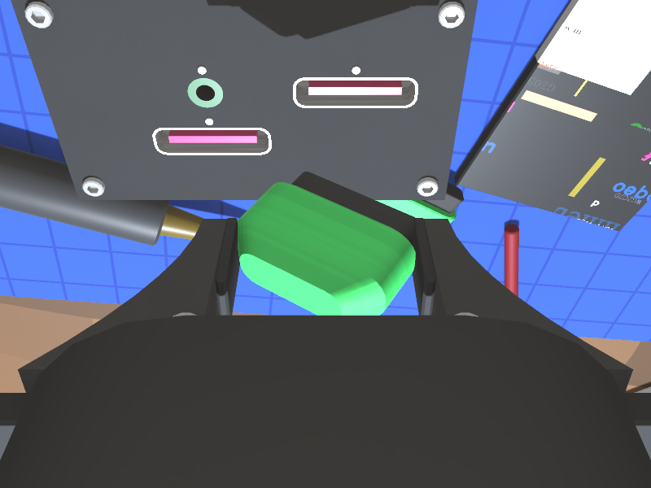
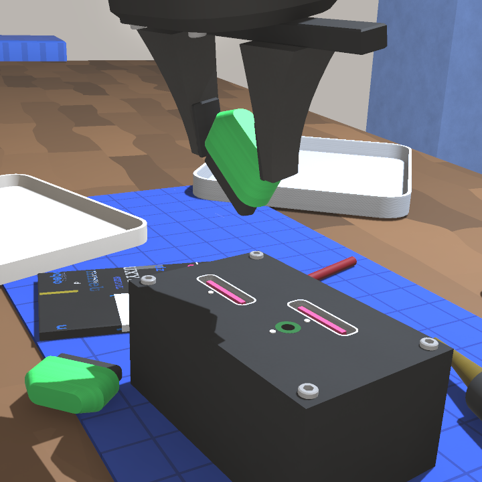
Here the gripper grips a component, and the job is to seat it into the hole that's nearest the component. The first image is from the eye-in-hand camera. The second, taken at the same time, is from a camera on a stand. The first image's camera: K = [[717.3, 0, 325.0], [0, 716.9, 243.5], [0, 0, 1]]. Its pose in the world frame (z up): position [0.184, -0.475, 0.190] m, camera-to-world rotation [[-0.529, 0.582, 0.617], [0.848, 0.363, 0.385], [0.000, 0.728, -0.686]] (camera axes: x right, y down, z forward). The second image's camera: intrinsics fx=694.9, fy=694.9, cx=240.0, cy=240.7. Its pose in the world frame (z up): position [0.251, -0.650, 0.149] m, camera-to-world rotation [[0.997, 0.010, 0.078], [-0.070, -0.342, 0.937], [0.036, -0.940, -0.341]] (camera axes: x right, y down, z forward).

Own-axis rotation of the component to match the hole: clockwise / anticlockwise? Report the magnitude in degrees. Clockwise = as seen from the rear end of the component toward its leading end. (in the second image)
0°

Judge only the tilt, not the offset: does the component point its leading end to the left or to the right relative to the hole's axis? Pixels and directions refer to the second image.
left

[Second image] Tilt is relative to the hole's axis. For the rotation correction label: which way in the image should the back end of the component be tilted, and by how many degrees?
Left, 19°

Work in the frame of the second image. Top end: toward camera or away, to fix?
away

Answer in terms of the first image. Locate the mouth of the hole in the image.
(355, 92)

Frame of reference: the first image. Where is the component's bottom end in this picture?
(359, 205)

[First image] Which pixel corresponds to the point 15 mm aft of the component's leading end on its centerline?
(320, 251)

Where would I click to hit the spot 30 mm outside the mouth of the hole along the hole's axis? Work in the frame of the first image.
(359, 175)

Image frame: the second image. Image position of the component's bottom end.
(228, 186)

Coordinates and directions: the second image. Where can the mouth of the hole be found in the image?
(225, 289)

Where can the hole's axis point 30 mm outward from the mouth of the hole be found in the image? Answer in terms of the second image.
(227, 211)

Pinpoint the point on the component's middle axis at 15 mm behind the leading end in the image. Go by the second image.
(244, 155)

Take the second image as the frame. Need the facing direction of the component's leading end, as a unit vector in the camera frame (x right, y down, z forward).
[-0.36, 0.64, 0.68]

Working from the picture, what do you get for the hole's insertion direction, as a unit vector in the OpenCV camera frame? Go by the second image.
[-0.04, 0.94, 0.34]

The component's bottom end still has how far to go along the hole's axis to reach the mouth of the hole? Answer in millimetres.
39 mm

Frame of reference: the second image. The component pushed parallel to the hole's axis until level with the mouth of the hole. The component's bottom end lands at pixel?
(225, 289)

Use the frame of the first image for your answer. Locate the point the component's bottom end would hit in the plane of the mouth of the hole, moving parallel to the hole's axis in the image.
(354, 92)

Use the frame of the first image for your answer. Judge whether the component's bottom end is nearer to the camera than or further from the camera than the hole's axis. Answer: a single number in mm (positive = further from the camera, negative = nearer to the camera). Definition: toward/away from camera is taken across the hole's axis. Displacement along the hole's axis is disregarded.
0

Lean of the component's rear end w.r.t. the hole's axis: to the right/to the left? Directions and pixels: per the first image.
left

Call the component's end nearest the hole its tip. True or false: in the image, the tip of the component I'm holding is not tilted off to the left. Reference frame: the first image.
True
